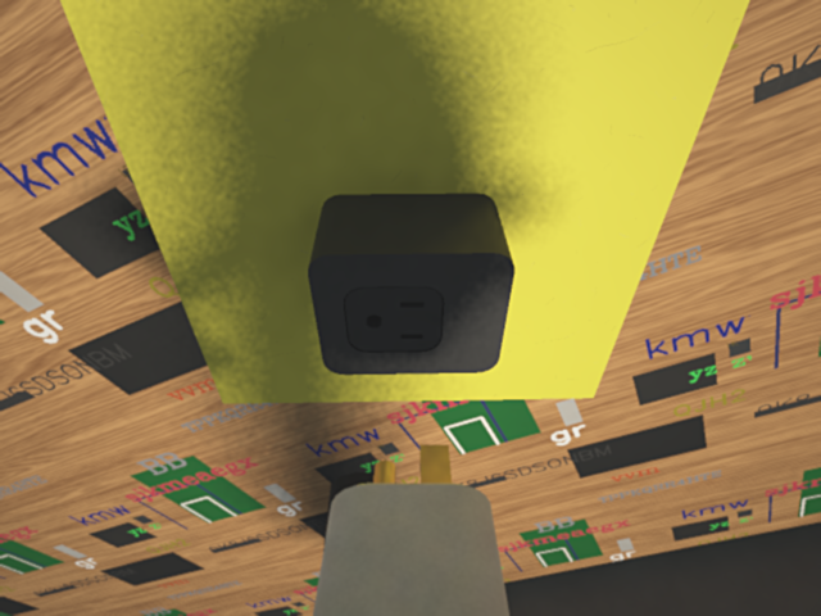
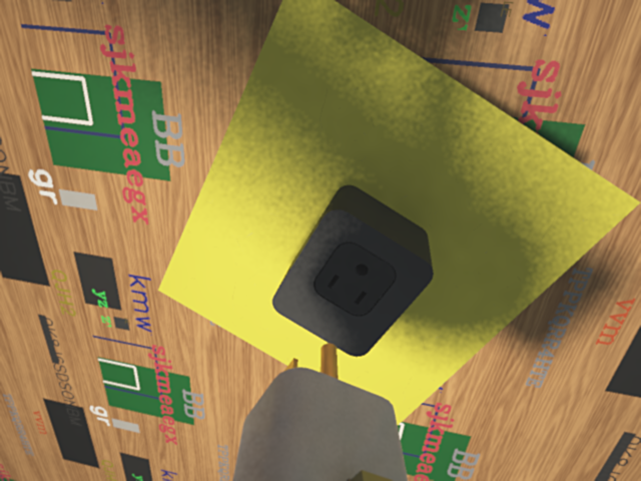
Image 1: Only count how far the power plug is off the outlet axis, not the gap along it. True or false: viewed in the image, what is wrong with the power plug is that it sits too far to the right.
True
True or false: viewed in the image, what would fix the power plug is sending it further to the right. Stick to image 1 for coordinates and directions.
False
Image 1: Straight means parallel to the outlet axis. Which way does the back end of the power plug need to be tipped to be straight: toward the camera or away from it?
The back end needs to be tipped away from the camera.
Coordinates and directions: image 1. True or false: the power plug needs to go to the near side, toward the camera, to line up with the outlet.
True
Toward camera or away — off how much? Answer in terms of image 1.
3.6 mm away from the camera.
